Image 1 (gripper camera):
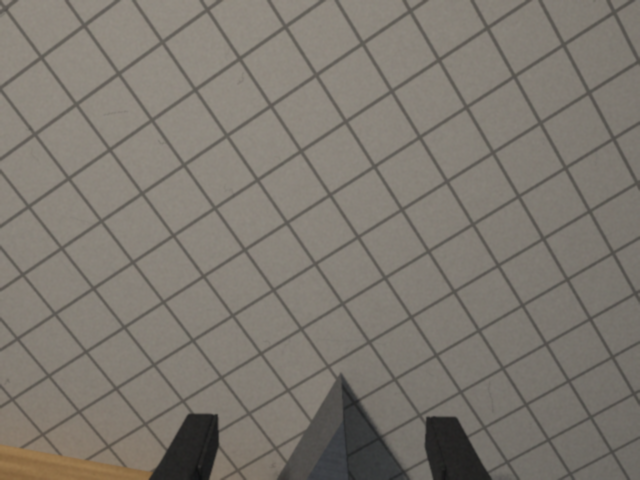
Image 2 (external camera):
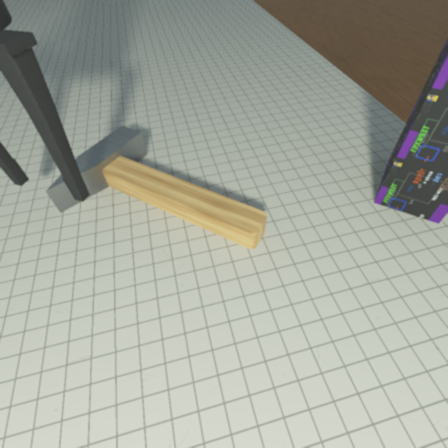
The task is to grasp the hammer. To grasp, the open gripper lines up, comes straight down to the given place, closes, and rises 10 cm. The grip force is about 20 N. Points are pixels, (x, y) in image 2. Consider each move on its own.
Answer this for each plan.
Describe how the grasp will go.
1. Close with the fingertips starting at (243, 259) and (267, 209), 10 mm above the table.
It swings in the fingers, since they grip too far from its center of mass.
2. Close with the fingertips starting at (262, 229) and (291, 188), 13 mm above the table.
A finger hits the hammer on the way in.
